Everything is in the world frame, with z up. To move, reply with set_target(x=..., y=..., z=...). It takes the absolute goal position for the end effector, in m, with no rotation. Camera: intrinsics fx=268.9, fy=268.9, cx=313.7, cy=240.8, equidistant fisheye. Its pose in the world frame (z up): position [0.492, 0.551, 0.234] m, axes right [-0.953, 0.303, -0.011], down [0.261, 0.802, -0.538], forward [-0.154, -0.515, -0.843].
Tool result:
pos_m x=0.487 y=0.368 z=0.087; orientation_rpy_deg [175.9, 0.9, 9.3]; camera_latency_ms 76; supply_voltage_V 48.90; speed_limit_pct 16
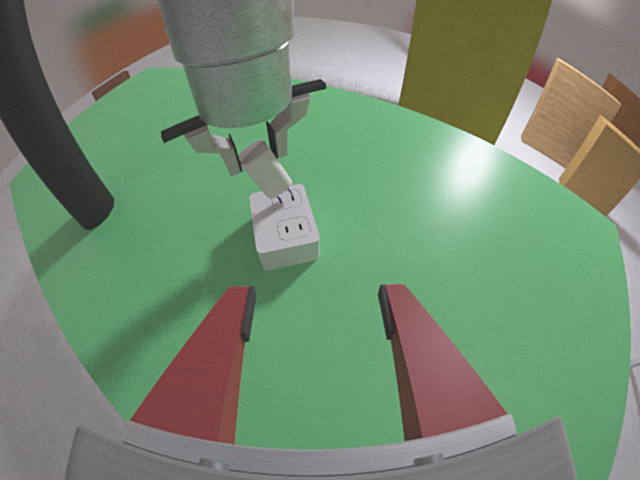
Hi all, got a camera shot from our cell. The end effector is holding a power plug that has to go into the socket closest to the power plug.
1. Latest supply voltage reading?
48.90 V
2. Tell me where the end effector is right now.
x=0.487 y=0.368 z=0.087
